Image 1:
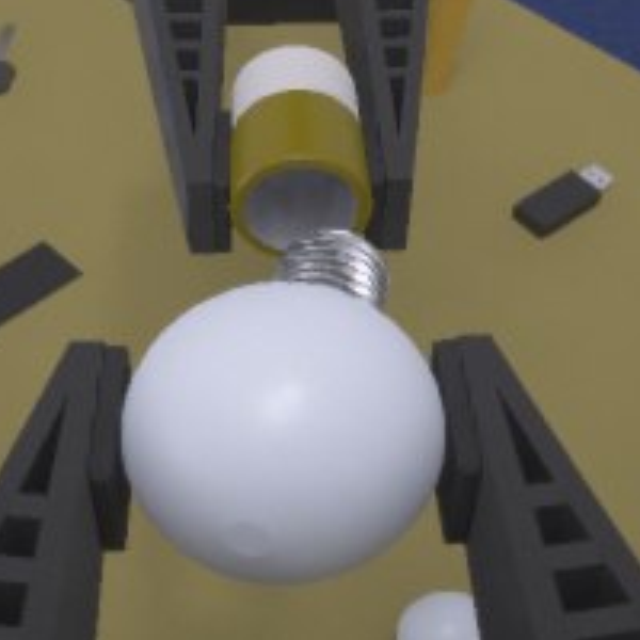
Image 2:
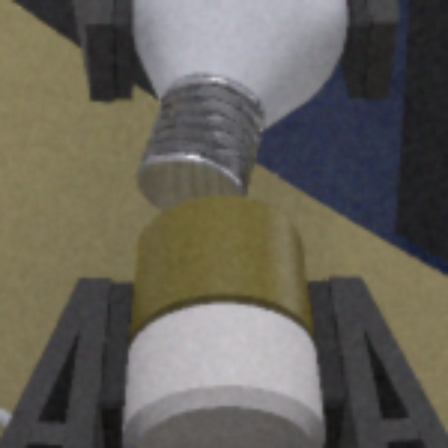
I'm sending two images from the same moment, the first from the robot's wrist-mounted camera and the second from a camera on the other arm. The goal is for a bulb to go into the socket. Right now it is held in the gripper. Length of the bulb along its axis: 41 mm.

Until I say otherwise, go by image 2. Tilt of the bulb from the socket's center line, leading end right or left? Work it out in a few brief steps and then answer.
Leading end at (189, 192)
30 mm back along its center line: (243, 3)
If it were straight, that would be at (191, 41)
The difference has a component of 52.1 px right
At about 7.84 px/mm, that's 52.1 / 7.84 = 6.6 mm
Its rear end leans asin(6.6 / 30) = 13° that way, so its leading end points left
=> Left
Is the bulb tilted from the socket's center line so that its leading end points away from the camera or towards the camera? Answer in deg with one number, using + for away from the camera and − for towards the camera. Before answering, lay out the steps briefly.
Leading end at (189, 192)
30 mm back along its center line: (243, 3)
If it were straight, that would be at (191, 41)
The difference has a component of 43.5 px towards the camera
At about 6.61 px/mm, that's 43.5 / 6.61 = 6.6 mm
Its rear end leans asin(6.6 / 30) = 13° that way, so its leading end points away from the camera
=> 13
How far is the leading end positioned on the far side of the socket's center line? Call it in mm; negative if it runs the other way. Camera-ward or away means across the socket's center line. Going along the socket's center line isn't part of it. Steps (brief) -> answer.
Image 2: leading end at (189, 192), socket at (219, 253)
Image 1: leading end at (333, 274), socket at (301, 211)
Let g be the gap along the axis, d the offset away from image 2's camera, and s the offset to the right in image 2
s ≈ -3.0 mm
In image 2 it looks 6.5 mm out along the axis: 0.7 g - 0.71 d - 0.02 s = 6.5
In image 1 it looks 7.0 mm out along the axis: 0.65 g + 0.75 d - 0.05 s = 7.0
Solving: g = 9.8 mm, d = 0.6 mm
=> 0.6
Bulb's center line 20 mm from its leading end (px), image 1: (299, 383)
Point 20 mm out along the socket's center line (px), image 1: (309, 340)
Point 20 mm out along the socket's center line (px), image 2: (216, 130)
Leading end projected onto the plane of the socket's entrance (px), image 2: (188, 257)
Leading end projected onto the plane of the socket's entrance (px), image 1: (328, 214)
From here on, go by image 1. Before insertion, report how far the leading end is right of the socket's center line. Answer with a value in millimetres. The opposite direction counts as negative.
2.9
